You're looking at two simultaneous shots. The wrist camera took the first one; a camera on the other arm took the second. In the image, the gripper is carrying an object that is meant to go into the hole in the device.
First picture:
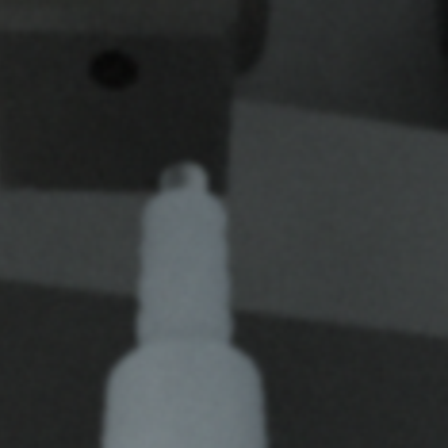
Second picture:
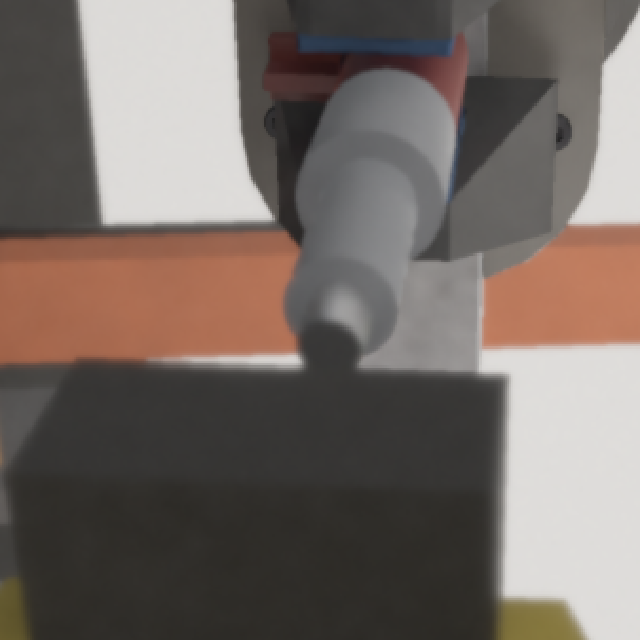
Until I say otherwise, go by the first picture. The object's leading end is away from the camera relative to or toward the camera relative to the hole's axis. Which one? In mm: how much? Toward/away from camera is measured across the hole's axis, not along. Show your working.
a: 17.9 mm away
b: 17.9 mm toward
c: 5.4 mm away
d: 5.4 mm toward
The first picture: leading end at (184, 180), hole at (114, 72)
The second picture: leading end at (329, 348), hole at (399, 542)
Let g be the gap along the axis, d the offset away from the first picture's camera, and s the offset to the right in the first picture
s ≈ 9.0 mm
In the first picture it looks 10.4 mm out along the axis: 0.56 g + 0.83 d - 0.06 s = 10.4
In the second picture it looks 12.8 mm out along the axis: 0.56 g - 0.18 d + 0.81 s = 12.8
Solving: g = 11.6 mm, d = 5.4 mm
Answer: c

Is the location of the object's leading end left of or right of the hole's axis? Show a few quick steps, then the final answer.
Leading end at (184, 180), hole at (114, 72)
Gap along the axis ≈ 11.7 mm
Pushed straight in, it lands at (186, 117)
Its miss has a component of 76.9 px right
Scale that way ≈ 8.54 px/mm
Offset = 76.9 / 8.54 = 9.0 mm
Answer: right

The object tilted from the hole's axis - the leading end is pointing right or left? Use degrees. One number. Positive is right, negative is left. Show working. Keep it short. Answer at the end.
Leading end at (184, 180)
30 mm back along its center line: (184, 412)
If it were straight, that would be at (173, 412)
The difference has a component of 11.3 px right
At about 11.99 px/mm, that's 11.3 / 11.99 = 0.9 mm
Its rear end leans asin(0.9 / 30) = 2° that way, so its leading end points left
Answer: -2

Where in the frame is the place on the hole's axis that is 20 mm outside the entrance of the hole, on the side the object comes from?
(95, 184)

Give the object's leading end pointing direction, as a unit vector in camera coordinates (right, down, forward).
[-0.06, -0.55, 0.83]

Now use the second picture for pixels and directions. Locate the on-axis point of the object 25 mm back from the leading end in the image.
(366, 213)

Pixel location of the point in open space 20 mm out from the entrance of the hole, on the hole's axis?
(422, 402)

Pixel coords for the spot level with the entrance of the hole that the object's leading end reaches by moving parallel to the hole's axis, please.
(305, 428)
